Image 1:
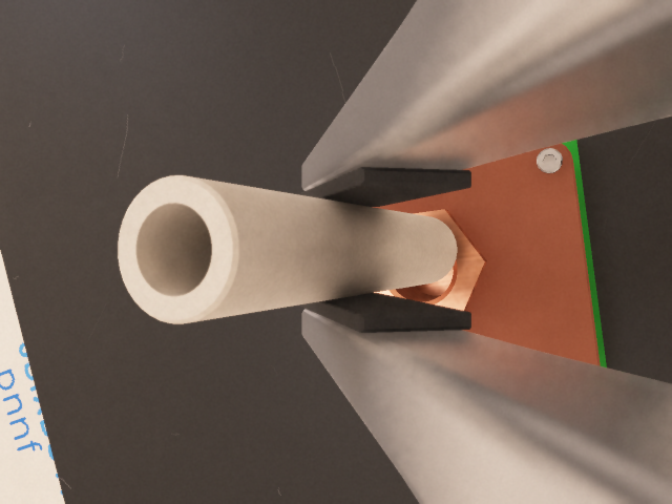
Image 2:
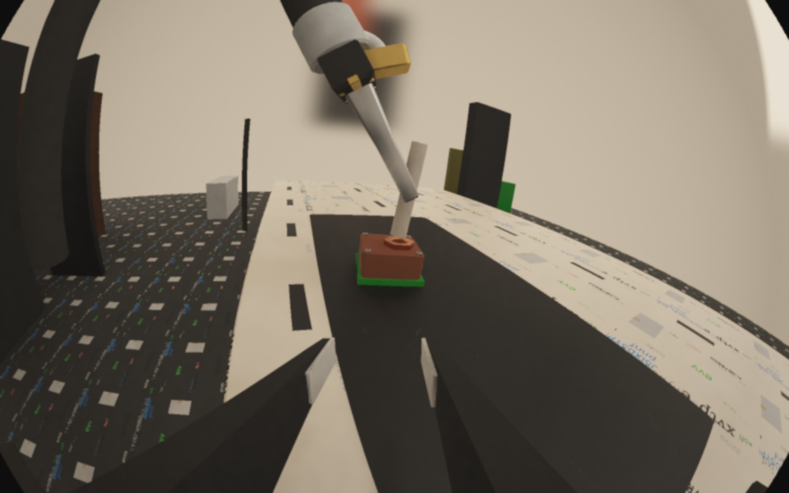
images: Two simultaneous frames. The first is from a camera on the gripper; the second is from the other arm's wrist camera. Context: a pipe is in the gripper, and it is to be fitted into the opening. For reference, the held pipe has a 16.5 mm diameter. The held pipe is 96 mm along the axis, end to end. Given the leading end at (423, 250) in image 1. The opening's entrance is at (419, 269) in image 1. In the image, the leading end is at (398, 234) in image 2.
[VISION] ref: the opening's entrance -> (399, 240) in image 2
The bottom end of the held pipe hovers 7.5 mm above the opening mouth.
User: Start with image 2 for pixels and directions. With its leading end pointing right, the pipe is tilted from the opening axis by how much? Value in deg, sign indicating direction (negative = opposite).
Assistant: -5.9
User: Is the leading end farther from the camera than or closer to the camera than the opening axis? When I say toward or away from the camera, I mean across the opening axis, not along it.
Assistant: Closer
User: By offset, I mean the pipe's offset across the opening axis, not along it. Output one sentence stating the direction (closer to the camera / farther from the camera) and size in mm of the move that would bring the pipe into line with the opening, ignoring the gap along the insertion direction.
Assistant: Move it 5.1 mm farther from the camera.
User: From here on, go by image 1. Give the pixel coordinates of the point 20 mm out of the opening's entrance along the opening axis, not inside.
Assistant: (402, 272)
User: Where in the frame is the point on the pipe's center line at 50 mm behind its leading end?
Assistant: (341, 249)
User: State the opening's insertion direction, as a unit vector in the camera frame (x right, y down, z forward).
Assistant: [0.31, -0.01, 0.95]
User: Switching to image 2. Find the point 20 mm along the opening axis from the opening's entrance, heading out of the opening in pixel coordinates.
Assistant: (401, 222)
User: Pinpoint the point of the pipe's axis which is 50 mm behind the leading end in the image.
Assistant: (409, 188)
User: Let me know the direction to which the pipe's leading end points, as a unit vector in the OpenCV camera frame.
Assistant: [-0.22, 0.92, 0.32]
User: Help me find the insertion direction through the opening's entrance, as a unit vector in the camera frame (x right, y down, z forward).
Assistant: [-0.11, 0.94, 0.32]
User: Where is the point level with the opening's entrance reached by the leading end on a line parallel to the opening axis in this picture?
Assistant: (397, 241)
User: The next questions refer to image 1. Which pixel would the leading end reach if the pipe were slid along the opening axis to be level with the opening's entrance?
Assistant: (429, 249)
